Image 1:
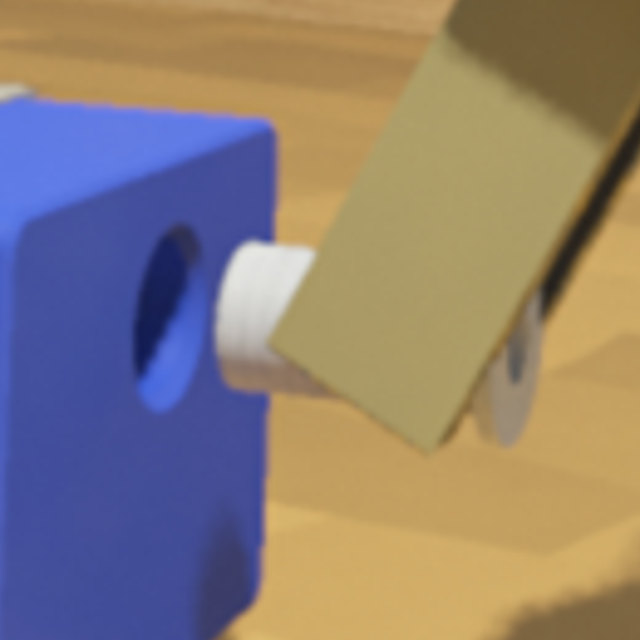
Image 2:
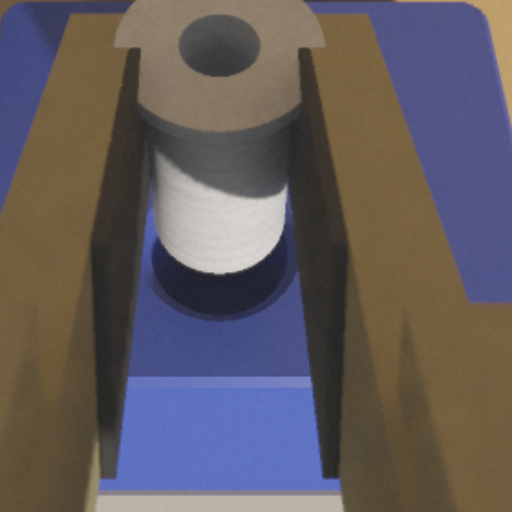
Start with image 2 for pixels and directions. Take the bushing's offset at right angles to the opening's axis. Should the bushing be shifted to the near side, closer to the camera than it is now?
No
